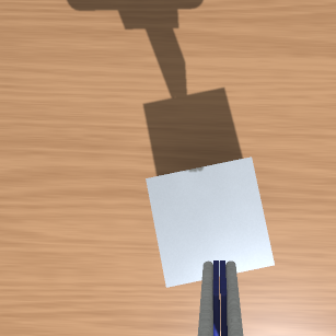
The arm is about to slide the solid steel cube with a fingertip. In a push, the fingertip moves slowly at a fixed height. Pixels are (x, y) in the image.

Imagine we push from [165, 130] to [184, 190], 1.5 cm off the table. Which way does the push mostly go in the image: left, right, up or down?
down

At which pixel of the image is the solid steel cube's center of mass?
[210, 214]

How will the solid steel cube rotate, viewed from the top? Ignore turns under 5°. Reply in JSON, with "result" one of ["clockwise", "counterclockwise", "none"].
{"result": "counterclockwise"}
